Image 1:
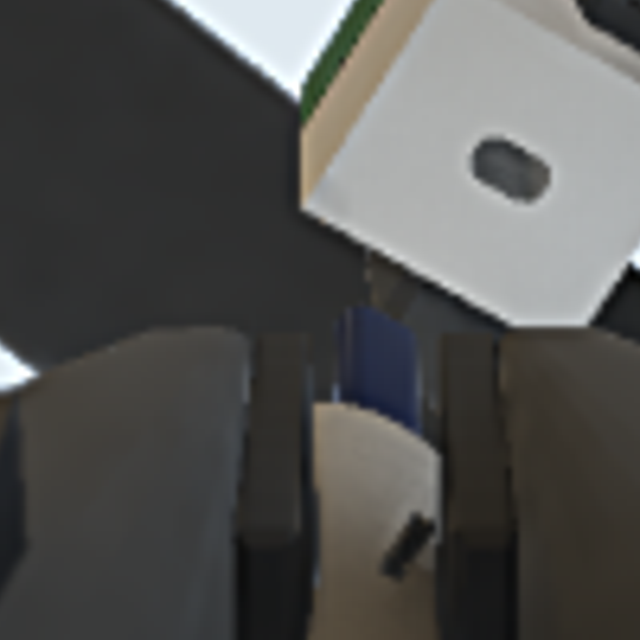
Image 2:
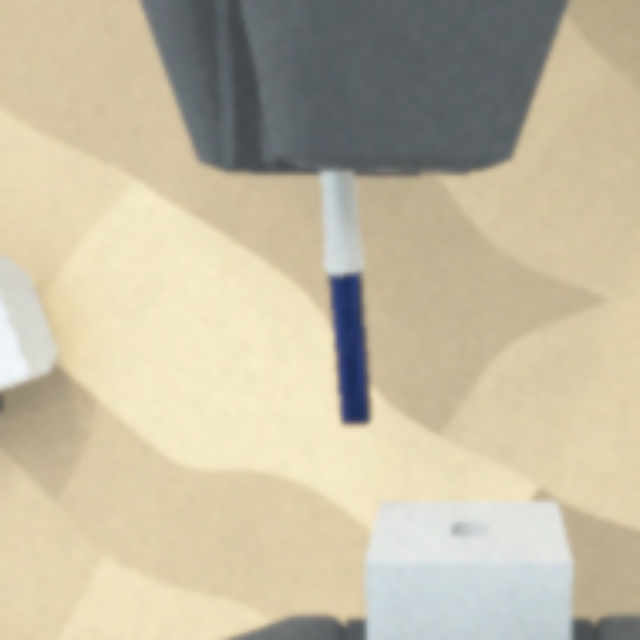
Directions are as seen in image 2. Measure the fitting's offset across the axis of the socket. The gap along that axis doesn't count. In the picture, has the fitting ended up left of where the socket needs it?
Yes
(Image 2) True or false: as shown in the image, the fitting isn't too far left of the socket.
False
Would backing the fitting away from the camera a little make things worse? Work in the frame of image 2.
Yes
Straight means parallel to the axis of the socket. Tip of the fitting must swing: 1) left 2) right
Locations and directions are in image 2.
1
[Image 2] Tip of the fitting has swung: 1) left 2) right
2
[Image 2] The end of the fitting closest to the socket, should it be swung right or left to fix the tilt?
It should be swung left.
